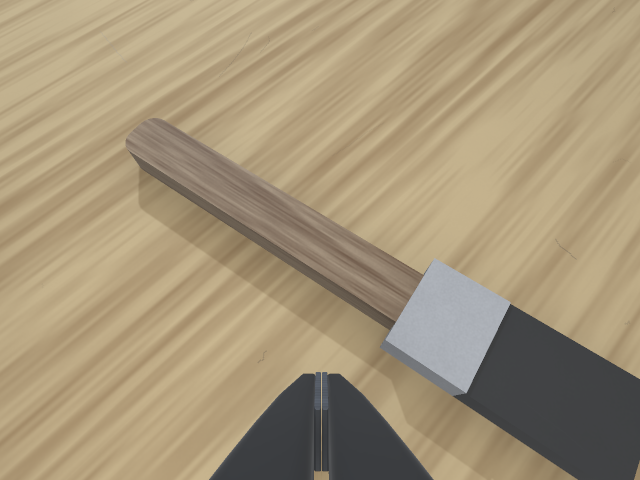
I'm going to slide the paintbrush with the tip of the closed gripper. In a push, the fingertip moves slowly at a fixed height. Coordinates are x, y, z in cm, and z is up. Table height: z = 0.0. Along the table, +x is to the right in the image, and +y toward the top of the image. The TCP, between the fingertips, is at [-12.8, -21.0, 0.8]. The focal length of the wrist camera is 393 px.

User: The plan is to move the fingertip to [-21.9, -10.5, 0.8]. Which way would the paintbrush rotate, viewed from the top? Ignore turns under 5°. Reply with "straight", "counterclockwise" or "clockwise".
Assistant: straight
